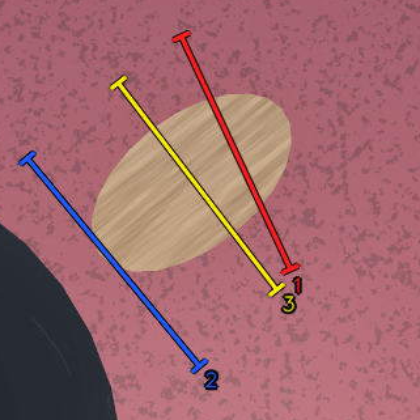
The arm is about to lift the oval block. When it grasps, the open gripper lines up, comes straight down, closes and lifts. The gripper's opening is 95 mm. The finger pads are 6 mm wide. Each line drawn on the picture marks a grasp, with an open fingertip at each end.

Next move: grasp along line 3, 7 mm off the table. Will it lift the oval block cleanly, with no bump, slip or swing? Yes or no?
Yes
